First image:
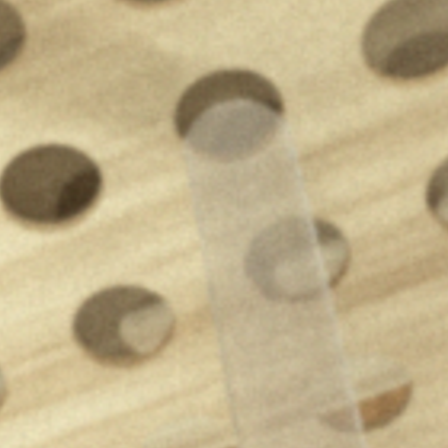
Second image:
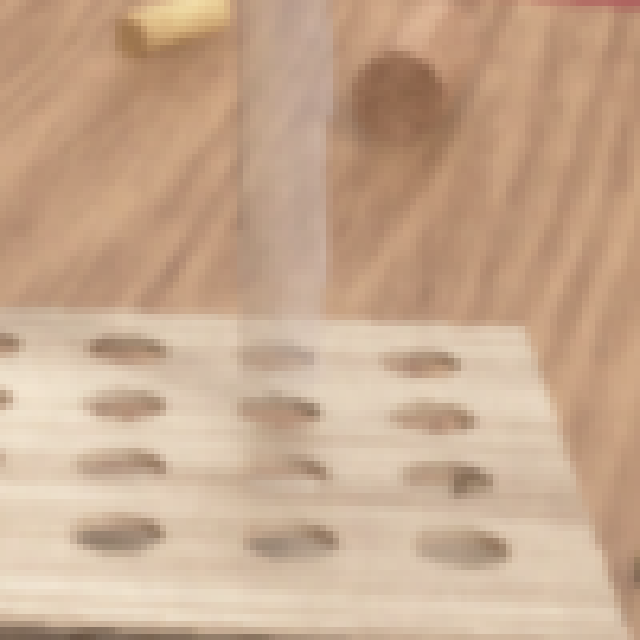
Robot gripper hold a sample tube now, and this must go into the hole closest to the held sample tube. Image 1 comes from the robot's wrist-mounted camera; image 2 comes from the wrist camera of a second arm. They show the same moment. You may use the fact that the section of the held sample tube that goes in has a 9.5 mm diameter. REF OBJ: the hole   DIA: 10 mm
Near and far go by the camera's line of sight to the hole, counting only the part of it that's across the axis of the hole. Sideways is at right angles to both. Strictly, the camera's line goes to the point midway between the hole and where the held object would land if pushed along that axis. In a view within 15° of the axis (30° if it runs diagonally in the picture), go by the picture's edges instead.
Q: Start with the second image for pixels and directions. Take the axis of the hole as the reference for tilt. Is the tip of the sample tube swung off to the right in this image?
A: Yes.
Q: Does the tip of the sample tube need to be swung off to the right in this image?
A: No.
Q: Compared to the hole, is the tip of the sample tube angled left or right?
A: Right.
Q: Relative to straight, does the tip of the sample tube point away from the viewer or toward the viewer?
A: away
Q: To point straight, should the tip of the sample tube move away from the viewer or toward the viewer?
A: toward
